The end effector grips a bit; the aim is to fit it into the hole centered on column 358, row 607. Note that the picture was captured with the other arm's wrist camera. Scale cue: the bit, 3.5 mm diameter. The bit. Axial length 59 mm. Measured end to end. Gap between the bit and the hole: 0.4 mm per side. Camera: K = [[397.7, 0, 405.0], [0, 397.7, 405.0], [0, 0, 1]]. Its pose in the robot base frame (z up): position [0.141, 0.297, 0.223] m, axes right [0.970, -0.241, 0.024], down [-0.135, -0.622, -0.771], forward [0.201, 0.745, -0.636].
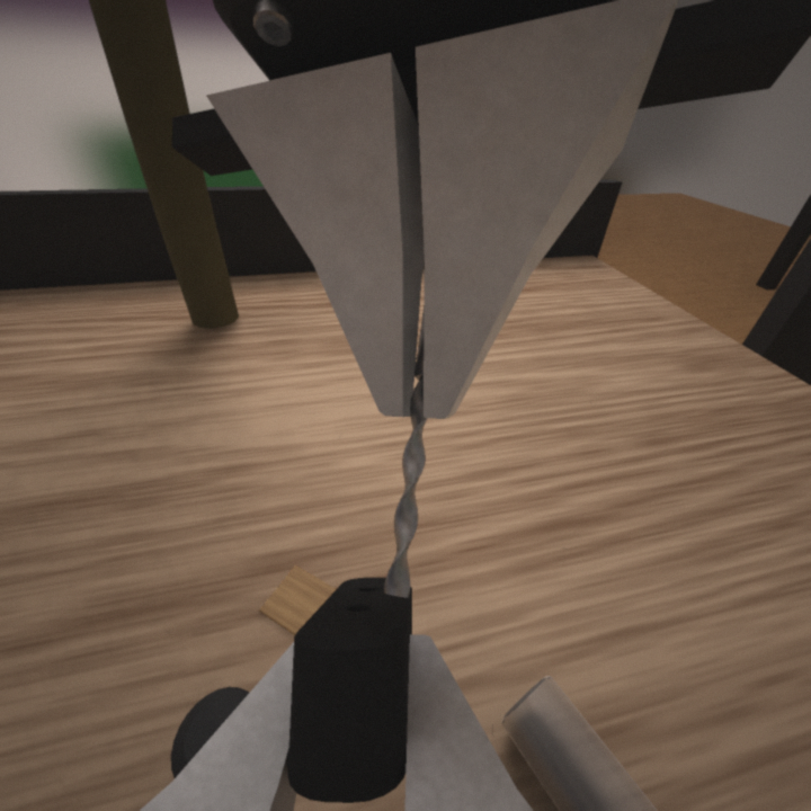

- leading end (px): (396, 595)
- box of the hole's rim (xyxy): [346, 604, 371, 611]
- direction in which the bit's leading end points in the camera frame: [-0.13, 0.94, -0.32]
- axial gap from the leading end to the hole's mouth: 6 mm
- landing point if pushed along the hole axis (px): (396, 641)

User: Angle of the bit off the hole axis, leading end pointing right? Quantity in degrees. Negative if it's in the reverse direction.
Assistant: -9

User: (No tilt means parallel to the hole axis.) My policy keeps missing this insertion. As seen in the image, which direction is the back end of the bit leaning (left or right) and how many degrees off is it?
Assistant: Right, 9 degrees

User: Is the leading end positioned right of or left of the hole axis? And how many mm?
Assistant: 6 mm right

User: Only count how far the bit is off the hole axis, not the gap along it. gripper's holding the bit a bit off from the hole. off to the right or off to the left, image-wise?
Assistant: to the right

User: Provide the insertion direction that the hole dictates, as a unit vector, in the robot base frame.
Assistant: [-0.17, -0.77, -0.61]

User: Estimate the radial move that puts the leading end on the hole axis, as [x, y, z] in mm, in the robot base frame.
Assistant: [-4.0, 11.5, -13.3]

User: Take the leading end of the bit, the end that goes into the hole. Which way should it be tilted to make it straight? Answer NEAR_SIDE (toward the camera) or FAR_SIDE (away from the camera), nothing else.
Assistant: FAR_SIDE

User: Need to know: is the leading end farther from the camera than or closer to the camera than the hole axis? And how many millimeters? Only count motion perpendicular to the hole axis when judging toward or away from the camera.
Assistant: 17 mm closer

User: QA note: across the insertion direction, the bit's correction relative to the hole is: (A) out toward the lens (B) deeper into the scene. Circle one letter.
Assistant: B

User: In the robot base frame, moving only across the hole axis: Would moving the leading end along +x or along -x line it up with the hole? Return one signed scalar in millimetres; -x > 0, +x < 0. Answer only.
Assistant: +4
